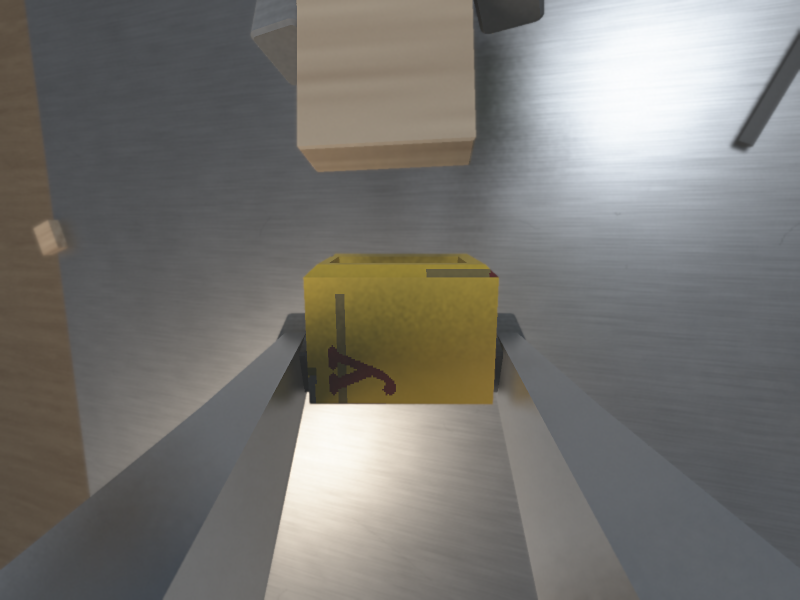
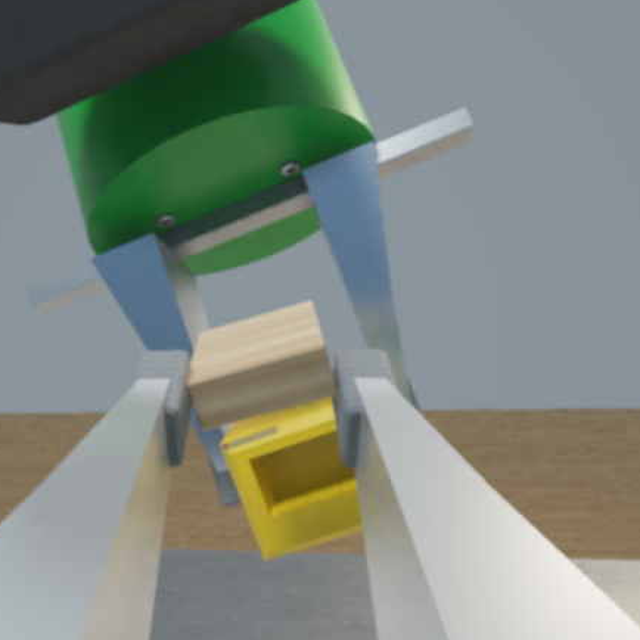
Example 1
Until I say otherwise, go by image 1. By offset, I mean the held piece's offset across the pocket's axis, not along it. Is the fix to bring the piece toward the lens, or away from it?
Away from the lens, 30 mm.
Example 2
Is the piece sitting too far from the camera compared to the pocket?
No
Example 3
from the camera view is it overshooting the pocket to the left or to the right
to the left
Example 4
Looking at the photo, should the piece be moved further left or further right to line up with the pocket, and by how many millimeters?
Further right, 1 mm
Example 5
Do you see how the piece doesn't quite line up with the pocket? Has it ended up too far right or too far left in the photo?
It's ended up too far left.
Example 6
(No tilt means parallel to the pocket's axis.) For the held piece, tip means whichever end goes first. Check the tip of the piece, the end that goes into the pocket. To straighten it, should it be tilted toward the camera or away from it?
Away from it
